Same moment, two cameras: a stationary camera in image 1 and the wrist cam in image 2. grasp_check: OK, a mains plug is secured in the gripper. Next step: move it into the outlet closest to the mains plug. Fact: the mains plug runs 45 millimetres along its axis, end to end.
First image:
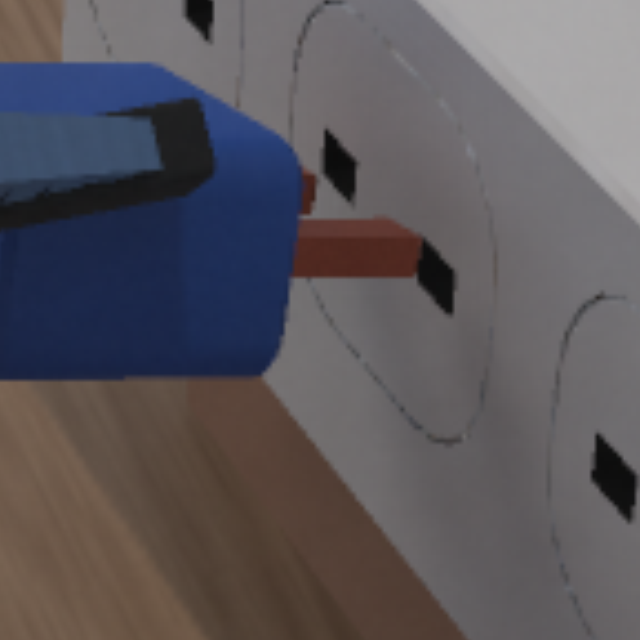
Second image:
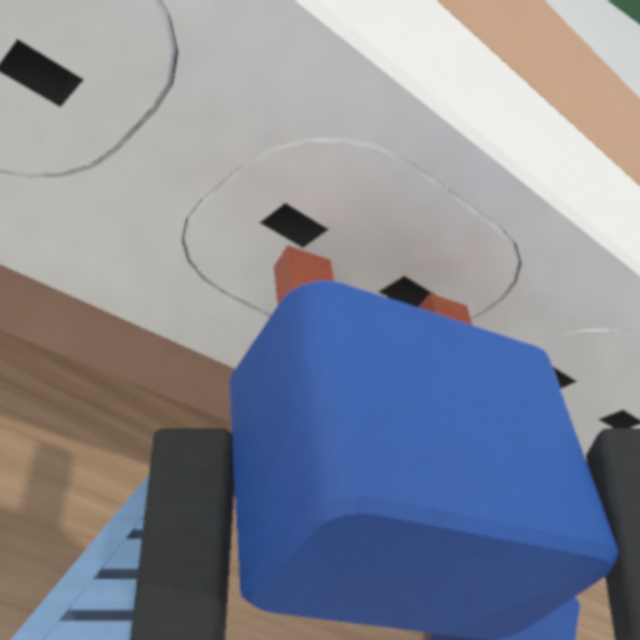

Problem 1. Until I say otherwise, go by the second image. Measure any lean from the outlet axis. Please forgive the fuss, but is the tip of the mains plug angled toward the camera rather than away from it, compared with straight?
No
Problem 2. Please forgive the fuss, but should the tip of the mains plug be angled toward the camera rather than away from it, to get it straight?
Yes
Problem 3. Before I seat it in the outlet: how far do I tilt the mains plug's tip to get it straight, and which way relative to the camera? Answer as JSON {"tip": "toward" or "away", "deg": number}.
{"tip": "toward", "deg": 9}
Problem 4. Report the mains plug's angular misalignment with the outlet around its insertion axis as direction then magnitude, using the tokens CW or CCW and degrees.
CCW 13
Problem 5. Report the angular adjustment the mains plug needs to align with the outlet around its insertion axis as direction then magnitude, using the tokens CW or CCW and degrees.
CW 13
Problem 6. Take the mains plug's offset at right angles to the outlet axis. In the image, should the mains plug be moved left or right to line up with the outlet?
Left
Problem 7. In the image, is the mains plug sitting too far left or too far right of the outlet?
Right
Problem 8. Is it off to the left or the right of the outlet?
right
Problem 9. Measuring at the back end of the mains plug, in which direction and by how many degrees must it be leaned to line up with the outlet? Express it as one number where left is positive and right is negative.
+7°
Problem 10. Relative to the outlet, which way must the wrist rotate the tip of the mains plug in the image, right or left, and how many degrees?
Right, 7 degrees
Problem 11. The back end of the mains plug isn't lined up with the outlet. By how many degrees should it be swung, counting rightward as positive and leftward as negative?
-7°
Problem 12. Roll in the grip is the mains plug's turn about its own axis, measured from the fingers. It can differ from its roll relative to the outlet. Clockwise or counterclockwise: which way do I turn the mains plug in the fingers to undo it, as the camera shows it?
counterclockwise
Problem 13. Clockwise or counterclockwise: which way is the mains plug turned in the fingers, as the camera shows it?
clockwise
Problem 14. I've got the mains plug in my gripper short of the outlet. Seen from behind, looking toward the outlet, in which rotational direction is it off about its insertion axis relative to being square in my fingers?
Clockwise
